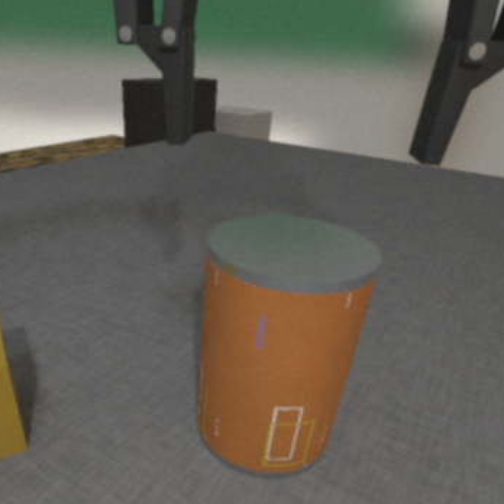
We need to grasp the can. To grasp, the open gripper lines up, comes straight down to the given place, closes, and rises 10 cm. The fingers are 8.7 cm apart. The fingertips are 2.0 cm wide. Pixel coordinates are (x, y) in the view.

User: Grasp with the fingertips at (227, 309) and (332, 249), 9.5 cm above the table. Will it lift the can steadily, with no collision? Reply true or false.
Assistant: true
